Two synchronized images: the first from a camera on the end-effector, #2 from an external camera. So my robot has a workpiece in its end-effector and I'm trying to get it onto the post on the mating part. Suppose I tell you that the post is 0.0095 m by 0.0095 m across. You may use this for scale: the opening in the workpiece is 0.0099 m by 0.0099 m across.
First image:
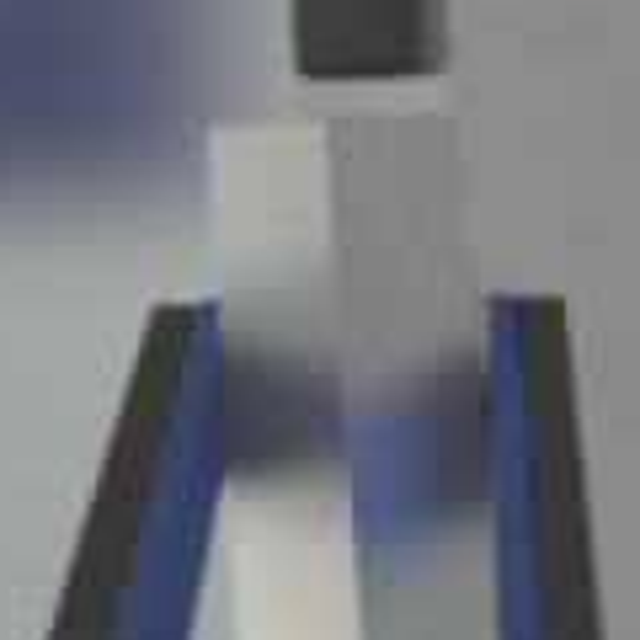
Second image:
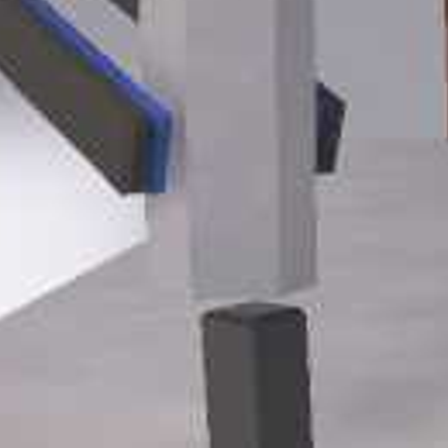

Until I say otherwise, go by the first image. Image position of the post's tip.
(373, 79)

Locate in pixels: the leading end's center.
(340, 117)

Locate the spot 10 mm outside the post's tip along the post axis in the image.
(376, 222)

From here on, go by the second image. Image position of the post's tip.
(253, 308)

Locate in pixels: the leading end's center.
(233, 288)

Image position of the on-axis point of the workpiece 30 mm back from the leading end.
(228, 34)

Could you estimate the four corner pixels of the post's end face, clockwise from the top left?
(206, 310), (254, 299), (299, 306), (251, 316)

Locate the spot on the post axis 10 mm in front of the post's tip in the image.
(248, 226)

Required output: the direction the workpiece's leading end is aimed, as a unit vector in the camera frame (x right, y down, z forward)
[-0.02, 0.98, 0.20]

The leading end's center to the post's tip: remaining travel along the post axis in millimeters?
2.6 mm

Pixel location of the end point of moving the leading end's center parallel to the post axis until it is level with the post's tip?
(234, 310)

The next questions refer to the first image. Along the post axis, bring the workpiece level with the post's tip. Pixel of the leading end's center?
(340, 80)

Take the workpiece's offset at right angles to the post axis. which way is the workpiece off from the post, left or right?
left

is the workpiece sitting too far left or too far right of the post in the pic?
too far left

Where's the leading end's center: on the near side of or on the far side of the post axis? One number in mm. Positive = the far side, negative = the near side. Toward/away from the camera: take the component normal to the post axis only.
-0.2

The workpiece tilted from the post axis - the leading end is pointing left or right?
Left

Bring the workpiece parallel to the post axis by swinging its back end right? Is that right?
No

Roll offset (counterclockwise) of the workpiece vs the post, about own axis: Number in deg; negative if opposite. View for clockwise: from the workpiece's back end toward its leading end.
-10.4

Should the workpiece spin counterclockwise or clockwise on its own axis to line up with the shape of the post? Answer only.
Counterclockwise
